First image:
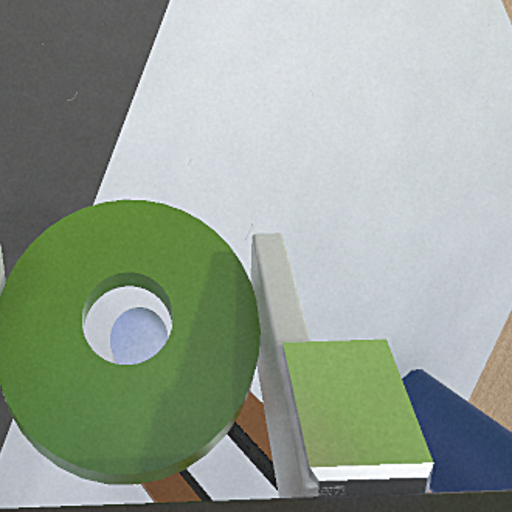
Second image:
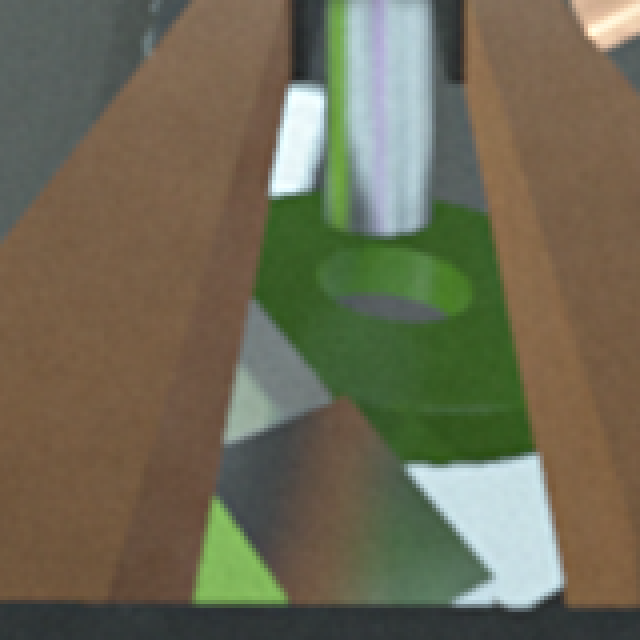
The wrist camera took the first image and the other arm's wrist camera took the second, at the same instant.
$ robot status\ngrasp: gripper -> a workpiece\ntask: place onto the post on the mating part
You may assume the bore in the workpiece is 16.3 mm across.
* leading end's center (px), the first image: (128, 329)
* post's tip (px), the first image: (138, 338)
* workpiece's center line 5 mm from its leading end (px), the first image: (127, 316)
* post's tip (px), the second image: (378, 216)
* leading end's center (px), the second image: (394, 282)
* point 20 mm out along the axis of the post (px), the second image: (379, 414)
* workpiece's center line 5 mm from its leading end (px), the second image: (389, 328)
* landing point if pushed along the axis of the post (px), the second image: (394, 213)
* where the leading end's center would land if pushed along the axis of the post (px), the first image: (129, 341)

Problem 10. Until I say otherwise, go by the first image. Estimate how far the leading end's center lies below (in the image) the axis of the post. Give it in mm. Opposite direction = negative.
0.5

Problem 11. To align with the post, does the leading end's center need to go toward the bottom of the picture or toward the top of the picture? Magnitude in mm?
up, 0.5 mm

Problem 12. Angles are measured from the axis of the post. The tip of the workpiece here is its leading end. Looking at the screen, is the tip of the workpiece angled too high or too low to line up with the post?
Too low

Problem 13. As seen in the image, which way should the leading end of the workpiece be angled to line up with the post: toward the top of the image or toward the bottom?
top
